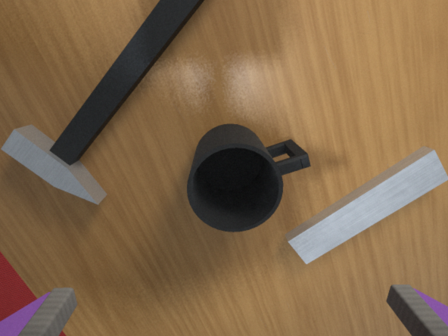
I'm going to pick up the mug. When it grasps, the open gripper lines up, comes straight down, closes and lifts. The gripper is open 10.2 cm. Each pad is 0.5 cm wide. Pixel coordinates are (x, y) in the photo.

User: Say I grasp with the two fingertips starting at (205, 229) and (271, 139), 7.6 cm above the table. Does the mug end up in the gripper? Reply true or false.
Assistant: true
